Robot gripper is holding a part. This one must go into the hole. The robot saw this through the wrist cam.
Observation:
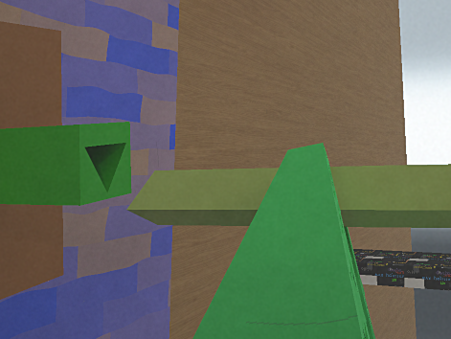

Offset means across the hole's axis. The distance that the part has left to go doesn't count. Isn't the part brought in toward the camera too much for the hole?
Yes
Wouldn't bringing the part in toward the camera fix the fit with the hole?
No
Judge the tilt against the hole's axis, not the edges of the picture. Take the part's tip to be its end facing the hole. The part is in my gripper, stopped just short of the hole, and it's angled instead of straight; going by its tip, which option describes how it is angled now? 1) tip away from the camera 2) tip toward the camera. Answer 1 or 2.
2
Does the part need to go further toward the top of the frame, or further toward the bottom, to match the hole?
Further toward the top
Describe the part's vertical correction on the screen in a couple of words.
Move it up
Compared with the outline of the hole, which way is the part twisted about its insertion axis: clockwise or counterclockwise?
It's twisted counterclockwise.
